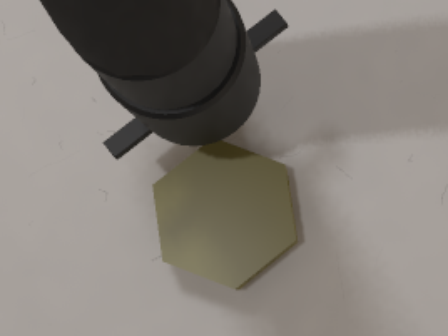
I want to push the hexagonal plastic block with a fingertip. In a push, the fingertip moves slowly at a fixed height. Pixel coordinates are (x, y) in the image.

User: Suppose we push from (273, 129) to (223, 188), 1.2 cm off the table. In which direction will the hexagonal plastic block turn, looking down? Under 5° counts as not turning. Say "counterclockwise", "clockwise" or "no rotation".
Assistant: counterclockwise
